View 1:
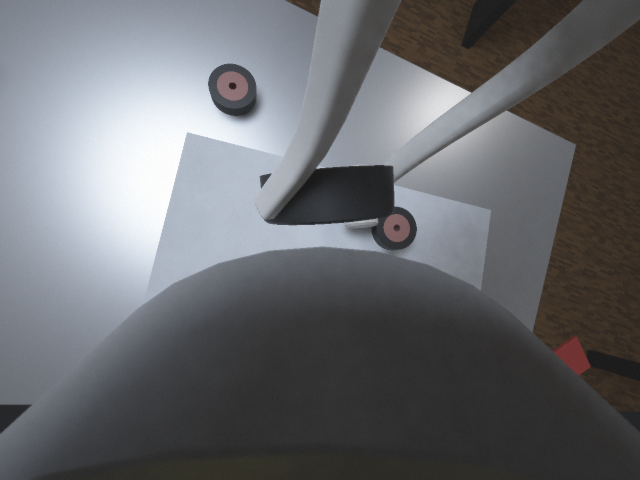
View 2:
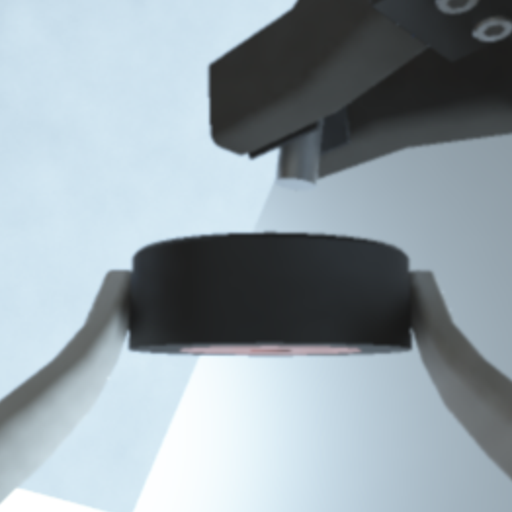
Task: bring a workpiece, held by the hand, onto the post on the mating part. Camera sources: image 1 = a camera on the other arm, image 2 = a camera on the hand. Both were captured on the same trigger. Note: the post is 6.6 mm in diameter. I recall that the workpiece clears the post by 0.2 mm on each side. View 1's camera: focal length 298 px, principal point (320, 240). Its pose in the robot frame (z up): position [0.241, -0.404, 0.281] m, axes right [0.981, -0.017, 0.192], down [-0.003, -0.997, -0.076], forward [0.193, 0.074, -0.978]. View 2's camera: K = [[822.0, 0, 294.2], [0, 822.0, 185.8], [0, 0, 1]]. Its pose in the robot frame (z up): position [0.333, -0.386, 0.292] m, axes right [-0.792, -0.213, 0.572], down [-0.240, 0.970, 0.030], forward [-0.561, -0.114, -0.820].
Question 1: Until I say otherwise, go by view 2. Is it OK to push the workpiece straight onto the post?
No. Swing the workpiece's back end 6 deg left, pivoting on its leading end. Shift the workpiece 2.4 mm right. Then guide it straight on.
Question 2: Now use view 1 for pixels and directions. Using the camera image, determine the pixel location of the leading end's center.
(328, 216)
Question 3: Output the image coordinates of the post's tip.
(323, 252)
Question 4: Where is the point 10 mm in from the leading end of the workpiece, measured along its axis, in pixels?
(326, 185)
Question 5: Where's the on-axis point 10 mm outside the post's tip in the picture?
(323, 222)
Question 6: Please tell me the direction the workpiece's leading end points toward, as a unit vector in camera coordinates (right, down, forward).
[0.07, 0.98, 0.17]
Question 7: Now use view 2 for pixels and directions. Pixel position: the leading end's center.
(271, 256)
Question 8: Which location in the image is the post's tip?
(295, 184)
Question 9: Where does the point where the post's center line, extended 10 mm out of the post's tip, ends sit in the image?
(288, 246)
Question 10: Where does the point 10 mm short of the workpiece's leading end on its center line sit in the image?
(271, 321)
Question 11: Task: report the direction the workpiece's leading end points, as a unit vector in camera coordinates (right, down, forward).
[0.00, -0.97, 0.24]
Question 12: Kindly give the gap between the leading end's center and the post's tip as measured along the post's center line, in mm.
11.8
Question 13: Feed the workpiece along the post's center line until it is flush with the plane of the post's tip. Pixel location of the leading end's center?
(280, 182)
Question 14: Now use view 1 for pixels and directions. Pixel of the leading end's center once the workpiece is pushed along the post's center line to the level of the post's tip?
(328, 252)
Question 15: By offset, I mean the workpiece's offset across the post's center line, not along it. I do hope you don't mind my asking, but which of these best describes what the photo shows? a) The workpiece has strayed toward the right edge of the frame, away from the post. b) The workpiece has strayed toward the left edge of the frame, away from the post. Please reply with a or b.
a
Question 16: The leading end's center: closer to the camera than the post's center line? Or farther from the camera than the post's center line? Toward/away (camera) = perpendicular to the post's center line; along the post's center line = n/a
Farther
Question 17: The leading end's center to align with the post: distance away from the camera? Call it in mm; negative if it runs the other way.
-1.8
